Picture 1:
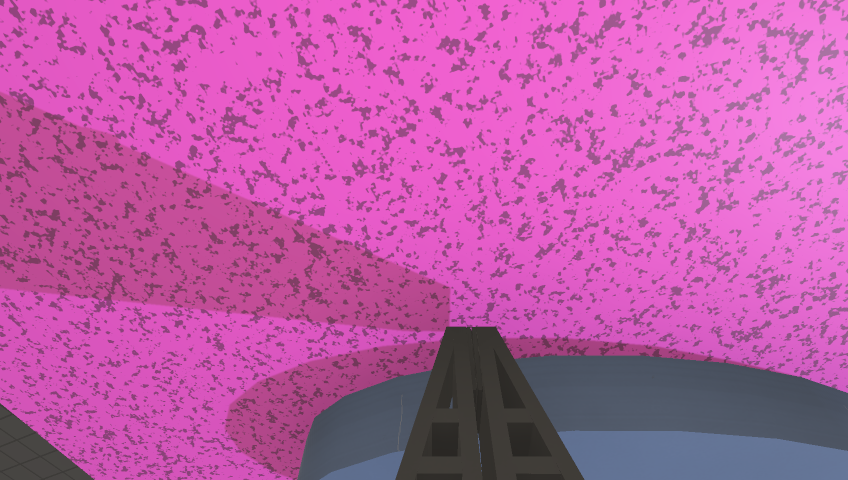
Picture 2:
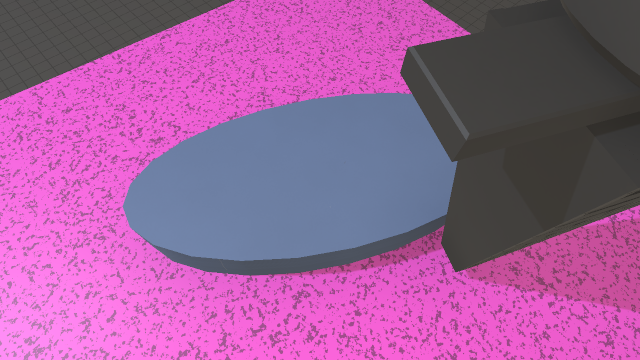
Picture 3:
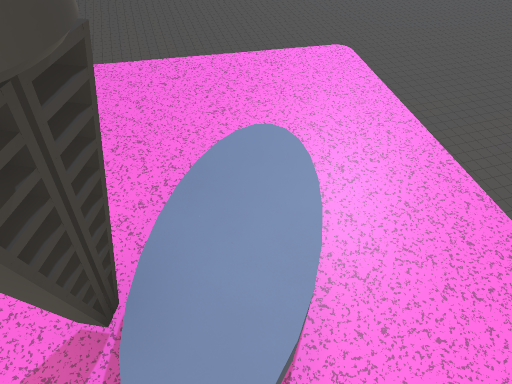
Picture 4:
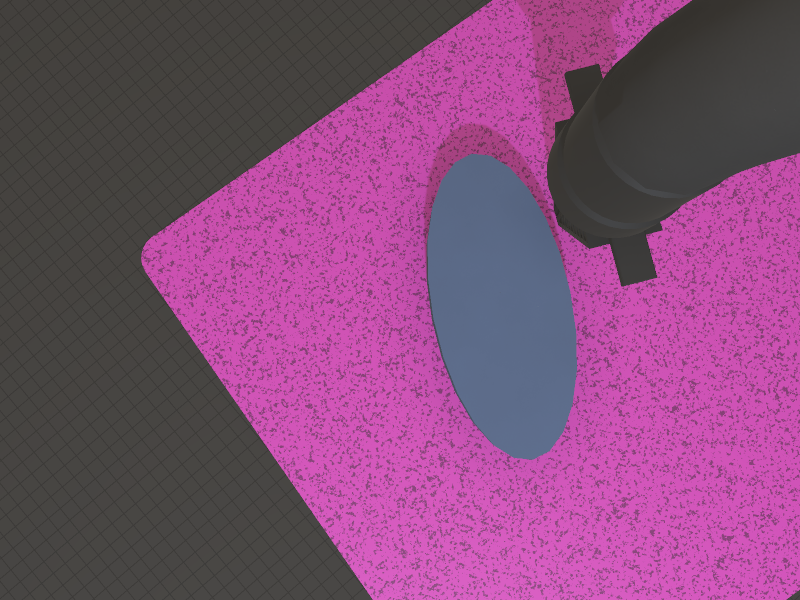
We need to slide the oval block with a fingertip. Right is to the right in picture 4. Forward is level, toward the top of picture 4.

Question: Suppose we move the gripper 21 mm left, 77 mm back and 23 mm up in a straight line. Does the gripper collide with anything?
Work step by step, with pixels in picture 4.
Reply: Path of the gripper's tip: [567, 213] to [540, 333]
Height above the table: 11 mm to 34 mm
After 13 mm, a finger hits the oval block at [556, 245].
Answer: Yes.
